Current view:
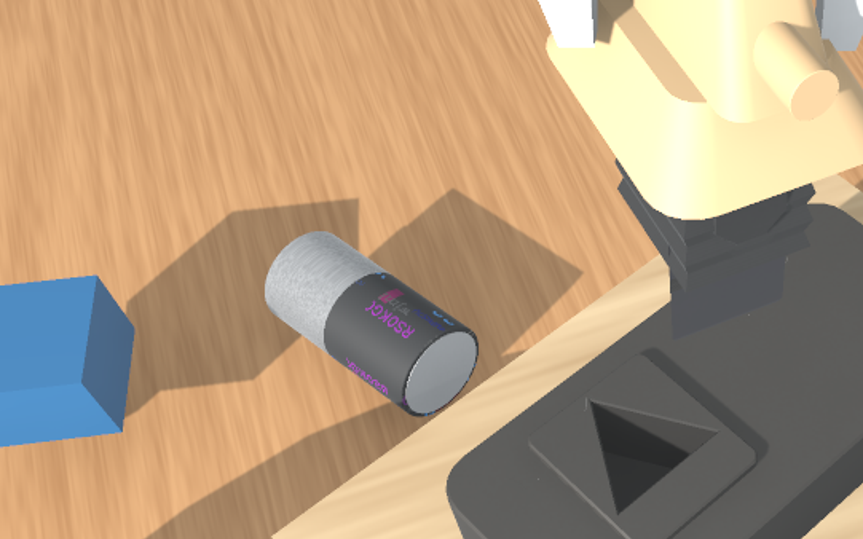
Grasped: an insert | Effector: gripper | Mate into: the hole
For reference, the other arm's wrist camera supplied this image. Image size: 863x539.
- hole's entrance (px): [642, 446]
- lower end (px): [712, 298]
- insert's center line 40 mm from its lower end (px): [711, 74]
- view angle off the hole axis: 32°
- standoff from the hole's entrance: 28 mm
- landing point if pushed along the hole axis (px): [710, 402]

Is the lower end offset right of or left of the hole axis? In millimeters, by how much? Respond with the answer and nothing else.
right, 12 mm

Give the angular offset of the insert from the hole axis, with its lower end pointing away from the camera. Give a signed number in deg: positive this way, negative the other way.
-3

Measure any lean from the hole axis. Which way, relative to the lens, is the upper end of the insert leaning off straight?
Away from the lens

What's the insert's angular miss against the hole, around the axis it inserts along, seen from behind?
18 degrees clockwise

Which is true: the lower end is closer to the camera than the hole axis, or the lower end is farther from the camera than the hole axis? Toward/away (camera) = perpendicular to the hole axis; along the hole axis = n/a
farther

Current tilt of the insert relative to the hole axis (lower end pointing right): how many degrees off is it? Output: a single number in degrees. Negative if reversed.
1
